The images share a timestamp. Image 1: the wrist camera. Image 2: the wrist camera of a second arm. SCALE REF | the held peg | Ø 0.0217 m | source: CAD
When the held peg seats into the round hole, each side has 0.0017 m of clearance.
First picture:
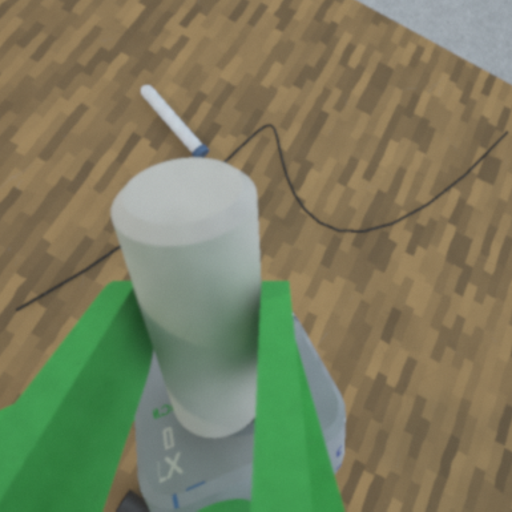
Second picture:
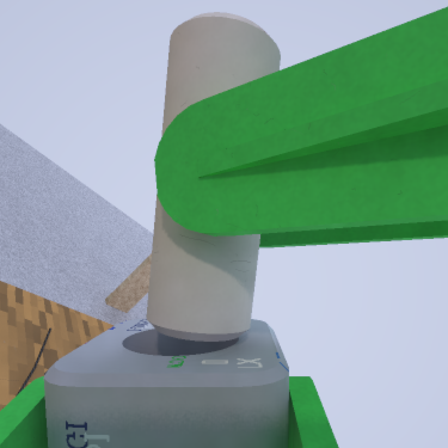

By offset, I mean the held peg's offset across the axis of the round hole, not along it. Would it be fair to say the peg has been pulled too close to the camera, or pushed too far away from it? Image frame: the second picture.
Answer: pulled

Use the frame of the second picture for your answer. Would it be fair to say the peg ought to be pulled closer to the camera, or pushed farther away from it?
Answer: pushed

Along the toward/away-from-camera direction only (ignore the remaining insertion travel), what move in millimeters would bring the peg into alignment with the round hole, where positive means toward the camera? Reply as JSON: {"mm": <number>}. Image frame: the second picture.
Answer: {"mm": -4}

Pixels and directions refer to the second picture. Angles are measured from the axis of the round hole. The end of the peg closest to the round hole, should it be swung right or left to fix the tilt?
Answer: It should be swung right.

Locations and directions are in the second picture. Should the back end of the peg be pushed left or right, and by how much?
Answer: Left, 6.3°

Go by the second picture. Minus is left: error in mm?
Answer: 4 mm
